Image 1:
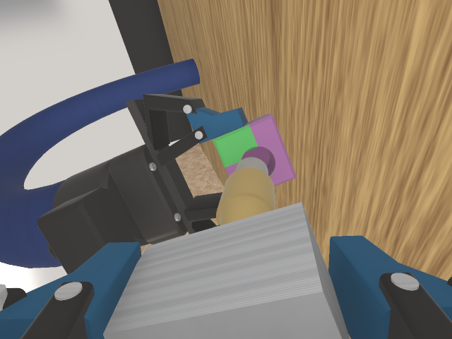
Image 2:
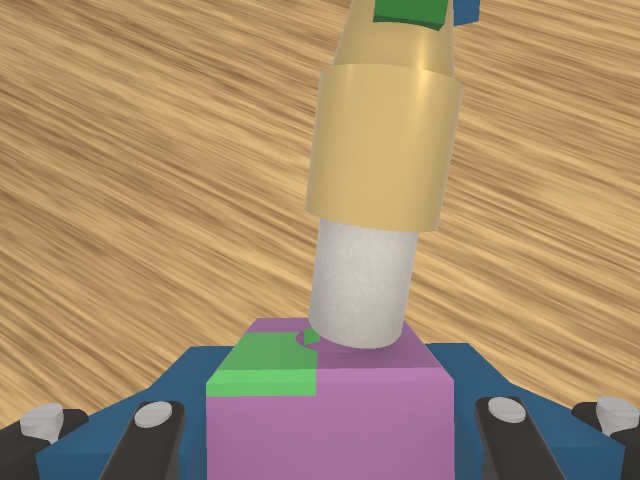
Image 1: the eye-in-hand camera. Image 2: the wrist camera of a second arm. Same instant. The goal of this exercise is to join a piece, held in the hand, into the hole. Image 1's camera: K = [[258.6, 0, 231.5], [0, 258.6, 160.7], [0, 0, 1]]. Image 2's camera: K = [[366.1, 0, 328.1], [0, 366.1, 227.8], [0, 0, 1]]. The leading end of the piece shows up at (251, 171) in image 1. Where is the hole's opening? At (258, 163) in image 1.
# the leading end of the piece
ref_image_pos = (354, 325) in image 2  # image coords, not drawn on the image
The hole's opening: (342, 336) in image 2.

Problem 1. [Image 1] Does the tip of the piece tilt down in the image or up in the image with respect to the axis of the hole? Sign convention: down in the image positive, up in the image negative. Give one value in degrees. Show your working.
Tip at (251, 171)
50 mm back along its center line: (244, 230)
If it were straight, that would be at (261, 206)
The difference has a component of 26.2 px down in the image
At about 2.67 px/mm, that's 26.2 / 2.67 = 9.8 mm
Its tail end leans asin(9.8 / 50) = 11° that way, so its tip points up in the image
Answer: -11

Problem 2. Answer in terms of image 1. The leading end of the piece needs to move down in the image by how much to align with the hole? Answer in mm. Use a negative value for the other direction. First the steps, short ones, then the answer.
Tip at (251, 171), hole at (258, 163)
Gap along the axis ≈ 3.5 mm
Pushed straight in, it lands at (251, 170)
Its miss has a component of 6.5 px down in the image
Scale that way ≈ 1.79 px/mm
Offset = 6.5 / 1.79 = 3.6 mm
Answer: -3.6

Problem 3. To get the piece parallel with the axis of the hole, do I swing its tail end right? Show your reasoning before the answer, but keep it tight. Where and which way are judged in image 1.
Tip at (251, 171)
50 mm back along its center line: (244, 230)
If it were straight, that would be at (261, 206)
The difference has a component of 16.5 px left
At about 2.86 px/mm, that's 16.5 / 2.86 = 5.8 mm
Its tail end leans asin(5.8 / 50) = 7° that way, so its tip points right
Answer: yes

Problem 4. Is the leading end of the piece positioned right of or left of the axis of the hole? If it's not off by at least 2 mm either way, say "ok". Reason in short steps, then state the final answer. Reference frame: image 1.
Tip at (251, 171), hole at (258, 163)
Gap along the axis ≈ 3.5 mm
Pushed straight in, it lands at (251, 170)
Its miss has a component of 6.7 px left
Scale that way ≈ 1.83 px/mm
Offset = 6.7 / 1.83 = 3.7 mm
Answer: left
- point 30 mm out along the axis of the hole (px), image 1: (264, 178)
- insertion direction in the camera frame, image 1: [0.01, -0.20, 0.98]
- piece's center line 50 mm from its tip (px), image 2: (396, 37)
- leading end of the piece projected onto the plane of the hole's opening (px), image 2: (354, 344)
